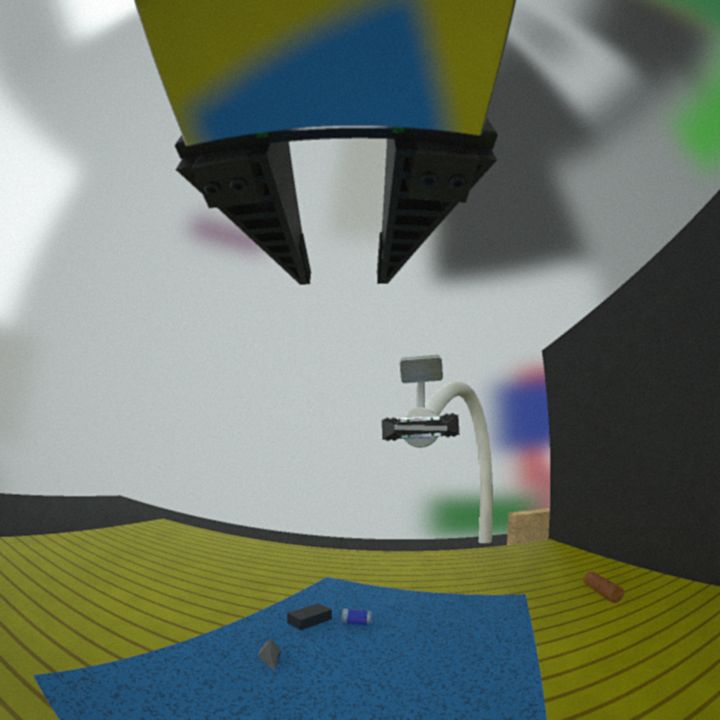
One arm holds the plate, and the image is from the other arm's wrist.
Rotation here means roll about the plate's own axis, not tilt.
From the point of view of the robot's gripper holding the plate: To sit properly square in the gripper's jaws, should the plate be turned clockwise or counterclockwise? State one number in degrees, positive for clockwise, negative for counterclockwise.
5
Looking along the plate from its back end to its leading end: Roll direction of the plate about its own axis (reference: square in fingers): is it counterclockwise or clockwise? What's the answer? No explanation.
counterclockwise
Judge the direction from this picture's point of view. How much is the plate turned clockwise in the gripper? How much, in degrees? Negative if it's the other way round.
5
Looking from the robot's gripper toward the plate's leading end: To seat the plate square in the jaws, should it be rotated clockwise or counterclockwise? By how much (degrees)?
clockwise, 5°
